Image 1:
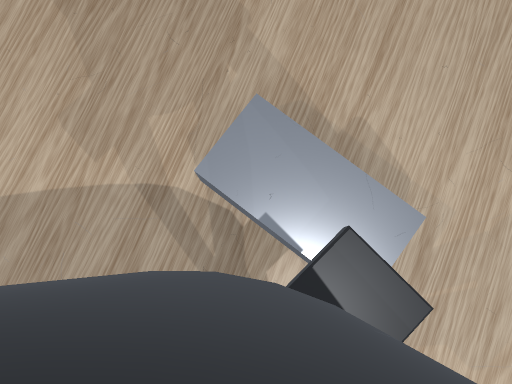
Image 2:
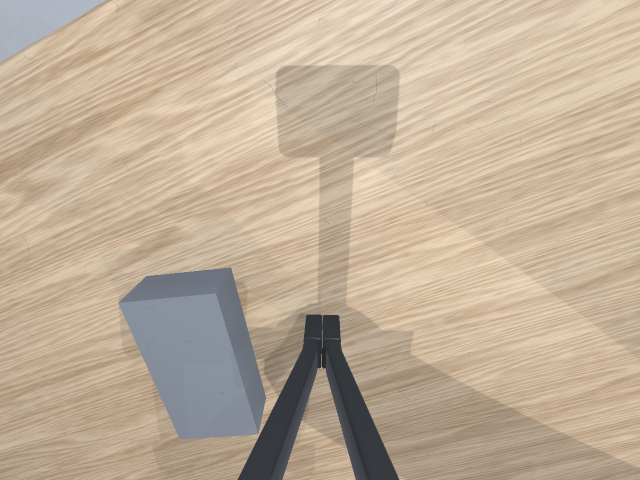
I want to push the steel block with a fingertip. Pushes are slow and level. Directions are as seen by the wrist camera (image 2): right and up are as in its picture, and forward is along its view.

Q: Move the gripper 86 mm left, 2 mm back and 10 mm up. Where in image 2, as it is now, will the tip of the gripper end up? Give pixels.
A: [162, 312]

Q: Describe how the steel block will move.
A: It slides, and turns counterclockwise by about 40° (seen from above).
